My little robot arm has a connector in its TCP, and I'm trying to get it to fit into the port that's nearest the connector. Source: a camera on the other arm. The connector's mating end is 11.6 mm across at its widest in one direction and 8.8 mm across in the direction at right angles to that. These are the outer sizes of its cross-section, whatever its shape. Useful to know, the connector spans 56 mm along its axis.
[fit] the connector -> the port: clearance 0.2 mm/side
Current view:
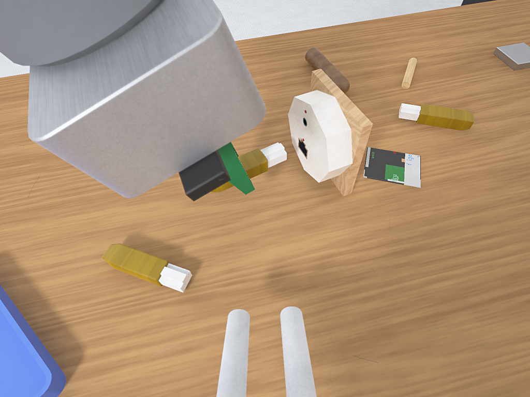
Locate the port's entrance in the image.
(302, 148)
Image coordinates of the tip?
(282, 150)
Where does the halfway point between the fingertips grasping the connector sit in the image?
(242, 175)
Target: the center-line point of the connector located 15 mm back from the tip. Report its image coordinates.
(263, 159)
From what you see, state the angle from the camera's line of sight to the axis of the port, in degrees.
69
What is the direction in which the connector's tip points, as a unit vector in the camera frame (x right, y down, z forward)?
[0.87, -0.41, 0.26]
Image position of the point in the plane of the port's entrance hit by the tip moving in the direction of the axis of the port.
(303, 143)
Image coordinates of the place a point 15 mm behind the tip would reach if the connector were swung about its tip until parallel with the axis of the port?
(262, 157)
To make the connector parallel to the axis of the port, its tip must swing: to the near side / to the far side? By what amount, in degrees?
4° to the near side
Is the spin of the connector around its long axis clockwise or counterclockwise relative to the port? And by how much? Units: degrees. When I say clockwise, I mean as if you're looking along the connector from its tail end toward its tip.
Unclear from this view: somewhere between 16° clockwise and 12° counterclockwise. A closer look or another angle would help.
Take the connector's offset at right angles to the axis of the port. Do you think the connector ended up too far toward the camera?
Yes
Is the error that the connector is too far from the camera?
No
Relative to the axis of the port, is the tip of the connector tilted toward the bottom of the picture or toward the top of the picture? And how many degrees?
5° up
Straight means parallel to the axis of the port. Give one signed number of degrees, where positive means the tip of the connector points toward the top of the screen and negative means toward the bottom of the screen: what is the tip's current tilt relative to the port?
5
